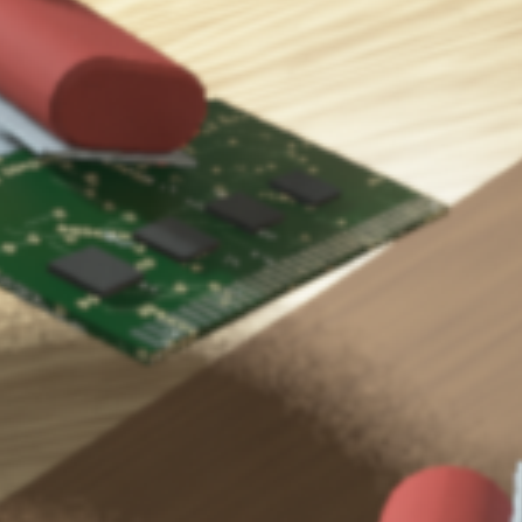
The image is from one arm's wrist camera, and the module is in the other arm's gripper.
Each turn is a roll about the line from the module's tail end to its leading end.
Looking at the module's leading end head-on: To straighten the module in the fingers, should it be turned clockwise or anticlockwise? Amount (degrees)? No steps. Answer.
7 deg clockwise
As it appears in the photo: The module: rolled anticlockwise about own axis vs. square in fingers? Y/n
Yes
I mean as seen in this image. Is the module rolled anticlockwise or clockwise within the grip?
Anticlockwise
